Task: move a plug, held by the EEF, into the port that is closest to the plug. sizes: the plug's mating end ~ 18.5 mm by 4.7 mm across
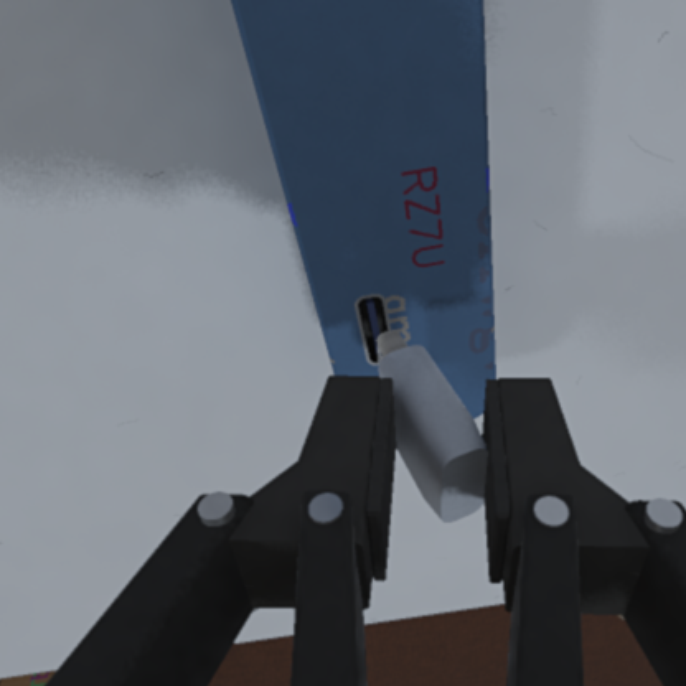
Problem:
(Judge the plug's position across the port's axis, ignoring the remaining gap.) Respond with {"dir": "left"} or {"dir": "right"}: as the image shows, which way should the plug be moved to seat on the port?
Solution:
{"dir": "left"}
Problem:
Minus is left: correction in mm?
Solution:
-1.4 mm
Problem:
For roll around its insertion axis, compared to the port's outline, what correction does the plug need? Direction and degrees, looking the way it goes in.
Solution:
Counterclockwise 5°
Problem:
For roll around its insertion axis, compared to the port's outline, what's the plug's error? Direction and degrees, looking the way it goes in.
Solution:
Clockwise 5°
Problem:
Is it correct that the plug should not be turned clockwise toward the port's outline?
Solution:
Yes
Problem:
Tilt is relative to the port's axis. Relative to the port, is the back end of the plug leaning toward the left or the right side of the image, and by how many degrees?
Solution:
Toward the right side, 15 degrees
